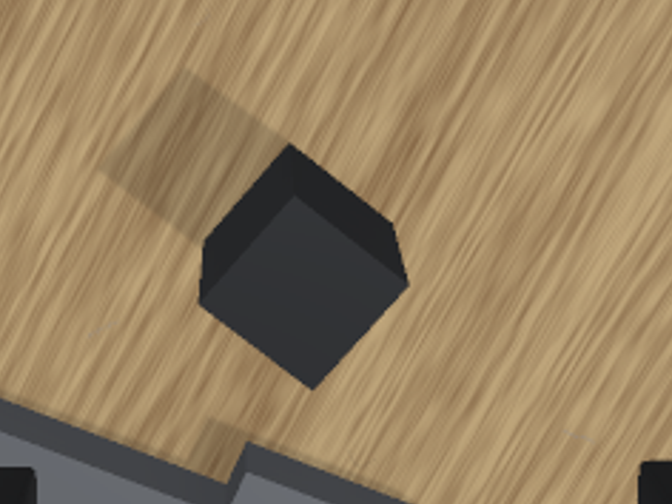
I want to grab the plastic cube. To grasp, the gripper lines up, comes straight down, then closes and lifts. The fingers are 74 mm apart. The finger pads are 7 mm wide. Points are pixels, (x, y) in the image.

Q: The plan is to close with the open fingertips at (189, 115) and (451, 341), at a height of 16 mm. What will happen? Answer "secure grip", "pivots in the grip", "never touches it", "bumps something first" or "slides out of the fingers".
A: secure grip
